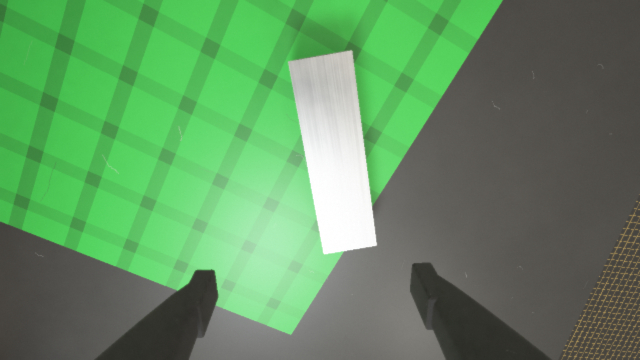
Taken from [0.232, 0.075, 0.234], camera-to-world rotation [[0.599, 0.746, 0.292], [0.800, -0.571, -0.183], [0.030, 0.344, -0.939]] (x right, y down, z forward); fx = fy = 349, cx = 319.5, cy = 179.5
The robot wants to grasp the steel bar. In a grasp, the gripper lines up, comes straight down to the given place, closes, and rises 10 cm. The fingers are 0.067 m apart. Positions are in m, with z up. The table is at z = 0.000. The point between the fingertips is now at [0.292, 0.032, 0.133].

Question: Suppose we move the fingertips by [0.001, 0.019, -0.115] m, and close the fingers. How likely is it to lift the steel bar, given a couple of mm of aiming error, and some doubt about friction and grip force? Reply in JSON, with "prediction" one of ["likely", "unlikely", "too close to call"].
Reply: {"prediction": "likely"}

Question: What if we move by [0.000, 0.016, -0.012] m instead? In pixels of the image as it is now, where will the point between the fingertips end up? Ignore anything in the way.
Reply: [348, 238]

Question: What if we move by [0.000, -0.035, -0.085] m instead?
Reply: [265, 223]
